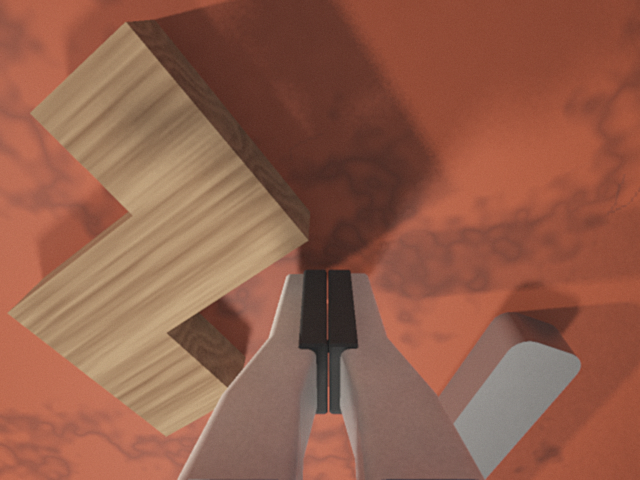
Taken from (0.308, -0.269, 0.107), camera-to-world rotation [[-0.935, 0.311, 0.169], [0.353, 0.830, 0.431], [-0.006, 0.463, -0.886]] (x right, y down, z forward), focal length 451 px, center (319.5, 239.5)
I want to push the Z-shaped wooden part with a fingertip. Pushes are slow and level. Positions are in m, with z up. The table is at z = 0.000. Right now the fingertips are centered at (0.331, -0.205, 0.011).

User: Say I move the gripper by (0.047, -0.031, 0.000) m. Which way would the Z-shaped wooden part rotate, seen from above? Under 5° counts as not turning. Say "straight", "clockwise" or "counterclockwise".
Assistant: counterclockwise

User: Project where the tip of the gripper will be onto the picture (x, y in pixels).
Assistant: (106, 257)
